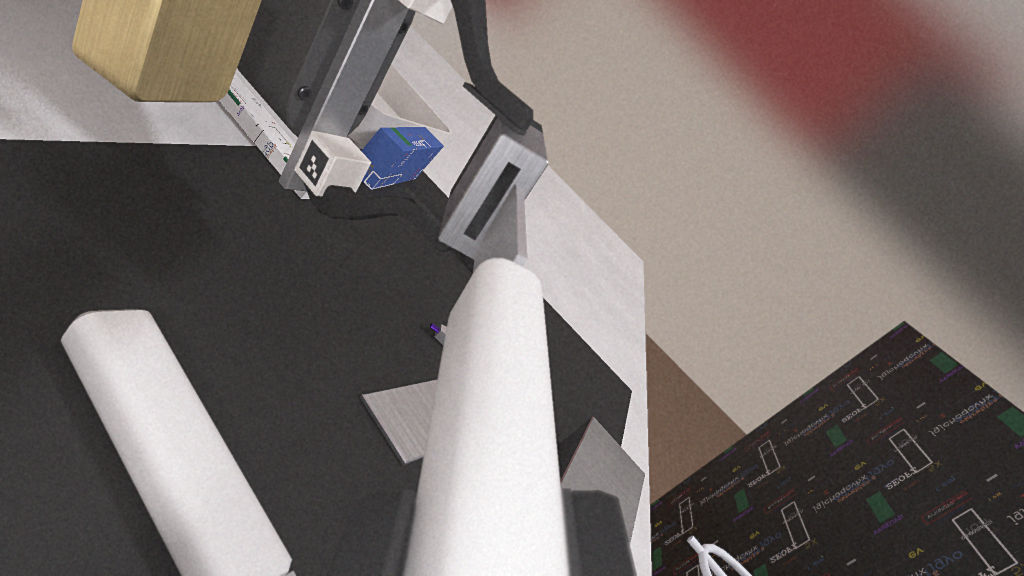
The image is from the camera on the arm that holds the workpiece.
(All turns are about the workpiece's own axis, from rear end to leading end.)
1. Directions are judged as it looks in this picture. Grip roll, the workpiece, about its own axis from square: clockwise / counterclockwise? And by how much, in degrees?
Clockwise, 30°
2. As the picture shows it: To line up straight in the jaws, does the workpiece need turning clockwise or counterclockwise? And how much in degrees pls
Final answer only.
Counterclockwise, 30°
